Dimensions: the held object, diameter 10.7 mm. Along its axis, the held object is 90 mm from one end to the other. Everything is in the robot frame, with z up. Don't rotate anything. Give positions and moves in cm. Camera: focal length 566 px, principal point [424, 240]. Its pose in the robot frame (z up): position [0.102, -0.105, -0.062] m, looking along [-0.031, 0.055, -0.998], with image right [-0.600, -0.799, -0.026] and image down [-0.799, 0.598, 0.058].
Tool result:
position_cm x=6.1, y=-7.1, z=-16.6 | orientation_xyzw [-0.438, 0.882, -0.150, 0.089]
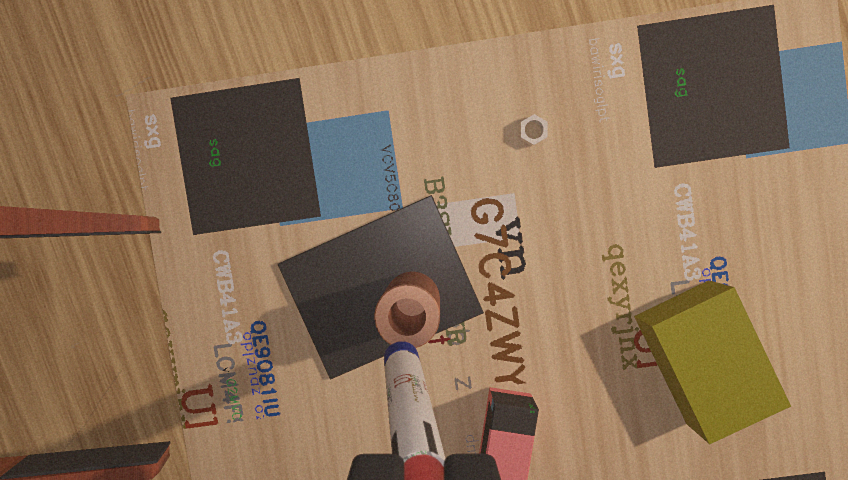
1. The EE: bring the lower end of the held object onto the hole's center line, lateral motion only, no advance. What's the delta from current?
x=0.8, y=-0.8, z=0.0

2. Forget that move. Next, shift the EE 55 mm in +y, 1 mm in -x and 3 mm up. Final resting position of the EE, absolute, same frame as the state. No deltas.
x=6.0, y=-1.6, z=-16.3
